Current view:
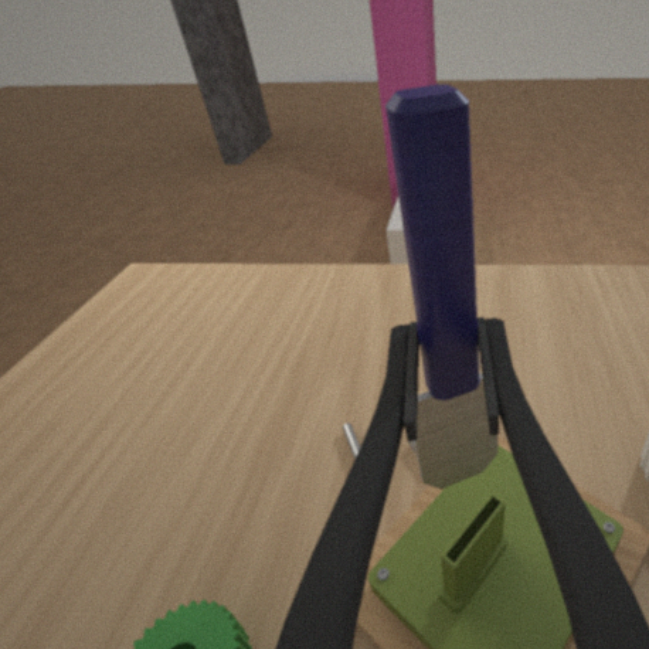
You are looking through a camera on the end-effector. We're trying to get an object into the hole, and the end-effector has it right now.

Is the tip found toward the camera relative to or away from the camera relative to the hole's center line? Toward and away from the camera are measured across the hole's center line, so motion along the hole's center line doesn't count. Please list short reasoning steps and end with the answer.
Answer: Tip at (461, 479), hole at (474, 527)
Gap along the axis ≈ 24.8 mm
Pushed straight in, it lands at (462, 517)
Its miss has a component of 9.8 px away from the camera
Scale that way ≈ 2.69 px/mm
Offset = 9.8 / 2.69 = 3.6 mm
Answer: away

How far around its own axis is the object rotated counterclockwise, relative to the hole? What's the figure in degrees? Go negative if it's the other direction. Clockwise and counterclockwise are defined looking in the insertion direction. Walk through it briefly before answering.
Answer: Across its tip, its midline runs from (440, 488) to (481, 471)
Matched to the hole, that would run from (447, 496) to (475, 463)
So it's rolled about 28° clockwise
Answer: -28

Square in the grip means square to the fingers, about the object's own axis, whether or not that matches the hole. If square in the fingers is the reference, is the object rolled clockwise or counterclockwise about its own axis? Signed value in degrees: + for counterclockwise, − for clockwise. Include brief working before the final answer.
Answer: Across its tip, its midline runs from (440, 488) to (481, 471)
Square in the fingers, that would run from (439, 481) to (483, 477)
So it's rolled about 20° counterclockwise
Answer: 20

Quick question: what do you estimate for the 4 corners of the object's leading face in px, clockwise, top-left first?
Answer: (439, 486), (481, 469), (482, 472), (441, 489)

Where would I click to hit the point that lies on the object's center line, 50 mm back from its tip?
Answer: (451, 374)

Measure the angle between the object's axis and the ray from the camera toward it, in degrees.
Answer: 32°

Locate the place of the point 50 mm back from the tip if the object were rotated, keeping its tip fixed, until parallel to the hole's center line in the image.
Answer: (458, 374)

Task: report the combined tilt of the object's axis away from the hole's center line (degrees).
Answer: 2°
